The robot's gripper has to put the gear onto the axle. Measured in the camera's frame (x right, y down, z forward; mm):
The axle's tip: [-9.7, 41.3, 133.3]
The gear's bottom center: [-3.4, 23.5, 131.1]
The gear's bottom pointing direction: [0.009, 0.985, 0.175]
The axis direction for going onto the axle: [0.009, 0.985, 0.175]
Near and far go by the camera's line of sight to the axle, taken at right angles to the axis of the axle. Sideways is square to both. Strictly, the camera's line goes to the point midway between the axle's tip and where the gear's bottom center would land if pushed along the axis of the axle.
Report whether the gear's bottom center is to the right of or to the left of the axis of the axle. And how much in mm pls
right, 6.6 mm
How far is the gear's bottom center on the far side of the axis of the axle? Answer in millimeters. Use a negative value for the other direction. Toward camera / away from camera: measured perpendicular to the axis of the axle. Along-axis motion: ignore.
0.6
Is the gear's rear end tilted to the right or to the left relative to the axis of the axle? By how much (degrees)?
0 degrees
